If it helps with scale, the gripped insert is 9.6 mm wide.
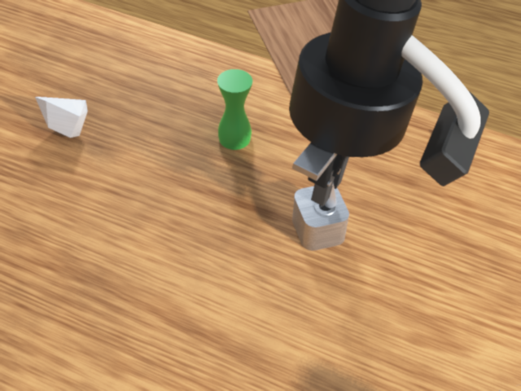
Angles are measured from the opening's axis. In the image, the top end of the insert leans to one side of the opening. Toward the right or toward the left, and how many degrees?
Toward the left, 11°
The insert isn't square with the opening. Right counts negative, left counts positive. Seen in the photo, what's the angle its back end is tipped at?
11°
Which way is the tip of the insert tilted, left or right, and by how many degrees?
Right, 11 degrees
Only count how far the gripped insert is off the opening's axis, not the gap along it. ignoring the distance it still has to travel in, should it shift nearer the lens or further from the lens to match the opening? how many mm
nearer the lens, 1.8 mm
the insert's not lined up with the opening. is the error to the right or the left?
to the right
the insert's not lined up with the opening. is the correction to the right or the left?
to the left
